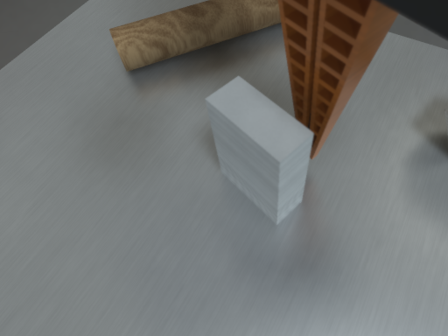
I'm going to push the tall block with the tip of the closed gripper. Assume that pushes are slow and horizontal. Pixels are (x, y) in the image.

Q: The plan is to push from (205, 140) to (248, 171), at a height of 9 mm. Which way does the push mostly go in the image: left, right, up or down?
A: right

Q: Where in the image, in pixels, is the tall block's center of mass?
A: (259, 156)

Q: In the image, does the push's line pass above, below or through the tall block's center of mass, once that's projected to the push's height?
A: Through it

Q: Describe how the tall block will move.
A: It slides along with almost no turn.
